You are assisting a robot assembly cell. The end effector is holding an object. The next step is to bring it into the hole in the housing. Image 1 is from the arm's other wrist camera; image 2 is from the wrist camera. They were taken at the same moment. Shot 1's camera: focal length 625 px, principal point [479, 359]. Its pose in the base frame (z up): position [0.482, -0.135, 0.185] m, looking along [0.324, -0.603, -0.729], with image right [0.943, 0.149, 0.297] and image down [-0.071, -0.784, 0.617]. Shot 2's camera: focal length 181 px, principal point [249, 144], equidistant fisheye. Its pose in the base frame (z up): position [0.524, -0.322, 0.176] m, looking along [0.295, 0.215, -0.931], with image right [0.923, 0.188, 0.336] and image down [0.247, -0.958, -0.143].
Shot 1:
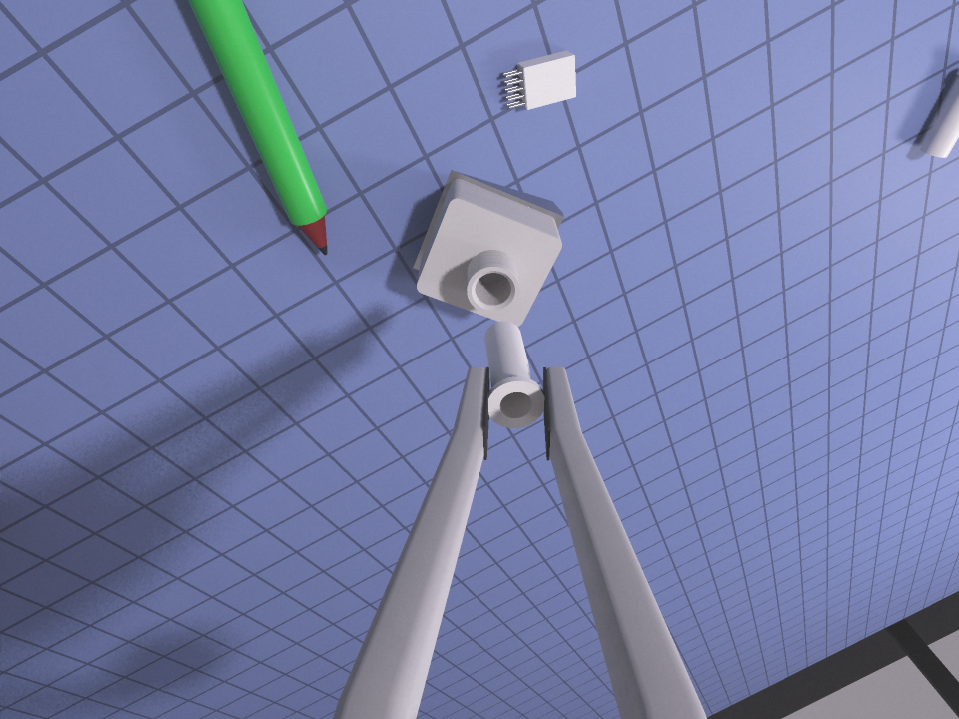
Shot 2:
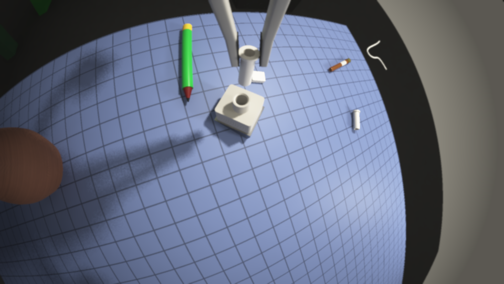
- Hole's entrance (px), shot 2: [241, 99]
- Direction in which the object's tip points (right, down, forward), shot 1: [-0.07, -0.54, 0.84]
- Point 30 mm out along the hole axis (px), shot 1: [496, 336]
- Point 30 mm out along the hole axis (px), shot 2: [242, 81]
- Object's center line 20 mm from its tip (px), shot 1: [510, 374]
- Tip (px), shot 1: [502, 337]
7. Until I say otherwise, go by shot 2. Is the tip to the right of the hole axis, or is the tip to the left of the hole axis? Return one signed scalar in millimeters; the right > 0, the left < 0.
+2
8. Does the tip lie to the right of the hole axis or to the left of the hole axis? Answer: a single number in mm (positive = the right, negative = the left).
+2
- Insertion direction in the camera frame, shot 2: [-0.06, 0.29, 0.96]
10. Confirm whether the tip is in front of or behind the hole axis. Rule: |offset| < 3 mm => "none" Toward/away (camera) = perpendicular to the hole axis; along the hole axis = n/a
none
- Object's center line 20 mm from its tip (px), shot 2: [247, 65]
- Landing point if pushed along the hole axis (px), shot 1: [499, 290]
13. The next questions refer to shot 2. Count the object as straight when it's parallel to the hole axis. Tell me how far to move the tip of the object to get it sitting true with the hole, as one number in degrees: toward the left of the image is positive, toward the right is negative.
-3°
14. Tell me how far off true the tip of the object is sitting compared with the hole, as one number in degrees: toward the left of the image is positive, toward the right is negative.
3°
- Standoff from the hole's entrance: 30 mm
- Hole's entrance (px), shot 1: [493, 290]
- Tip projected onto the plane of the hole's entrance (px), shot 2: [243, 99]
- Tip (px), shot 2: [244, 81]
